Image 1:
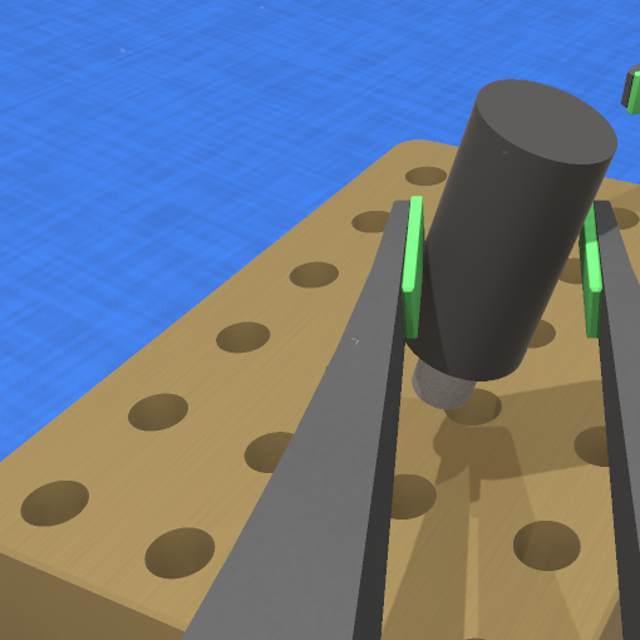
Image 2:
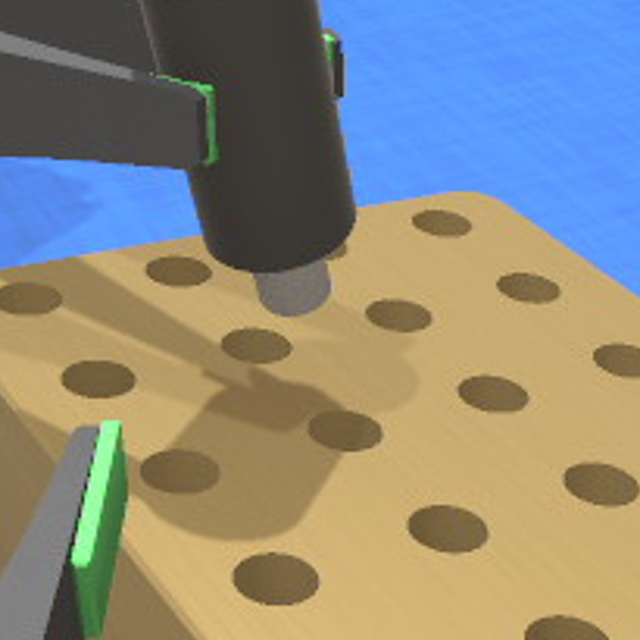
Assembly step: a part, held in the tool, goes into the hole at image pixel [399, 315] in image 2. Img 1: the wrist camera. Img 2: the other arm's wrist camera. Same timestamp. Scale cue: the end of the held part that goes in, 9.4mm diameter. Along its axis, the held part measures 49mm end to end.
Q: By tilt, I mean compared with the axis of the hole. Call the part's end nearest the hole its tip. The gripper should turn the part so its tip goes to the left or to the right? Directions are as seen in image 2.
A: So the tip goes to the left.

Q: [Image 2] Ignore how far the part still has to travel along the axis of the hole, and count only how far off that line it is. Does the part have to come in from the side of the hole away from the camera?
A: No

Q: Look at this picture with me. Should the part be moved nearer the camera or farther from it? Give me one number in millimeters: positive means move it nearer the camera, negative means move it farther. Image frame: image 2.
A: -22.4 mm

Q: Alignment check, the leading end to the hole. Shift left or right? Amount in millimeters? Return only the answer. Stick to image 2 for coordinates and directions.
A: 14.1 mm right

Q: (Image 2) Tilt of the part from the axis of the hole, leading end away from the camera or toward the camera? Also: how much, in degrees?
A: 13.1° away

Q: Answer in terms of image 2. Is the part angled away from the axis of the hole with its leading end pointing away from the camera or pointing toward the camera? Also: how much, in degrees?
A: 13.1° away
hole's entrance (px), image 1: [275, 452]
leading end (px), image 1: [440, 387]
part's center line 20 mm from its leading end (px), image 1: [480, 289]
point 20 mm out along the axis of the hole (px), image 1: [262, 349]
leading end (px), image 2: [295, 293]
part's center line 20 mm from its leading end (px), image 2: [266, 165]
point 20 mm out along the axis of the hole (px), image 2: [415, 186]
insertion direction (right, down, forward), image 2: [-0.11, 0.85, 0.52]
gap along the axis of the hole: 13.4 mm
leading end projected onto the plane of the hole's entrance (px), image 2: [287, 383]
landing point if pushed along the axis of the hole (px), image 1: [442, 455]
